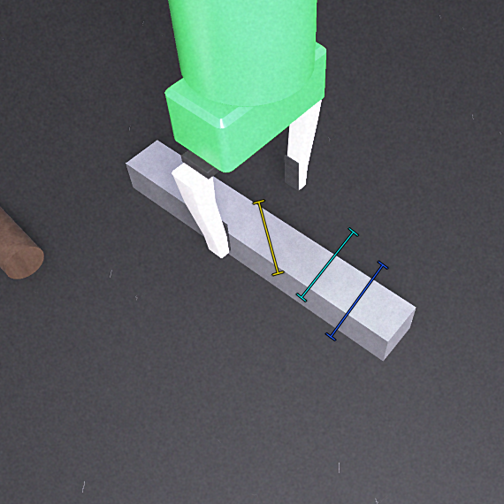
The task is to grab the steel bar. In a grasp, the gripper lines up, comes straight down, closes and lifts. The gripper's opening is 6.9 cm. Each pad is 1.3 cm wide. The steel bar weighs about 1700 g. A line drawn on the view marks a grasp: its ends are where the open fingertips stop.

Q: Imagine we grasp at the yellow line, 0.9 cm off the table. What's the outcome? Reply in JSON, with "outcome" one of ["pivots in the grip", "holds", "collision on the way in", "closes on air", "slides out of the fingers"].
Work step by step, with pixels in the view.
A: Open fingertips: [258, 201] and [278, 273]
Way in: a finger hits the steel bar at [286, 258].
Answer: {"outcome": "collision on the way in"}
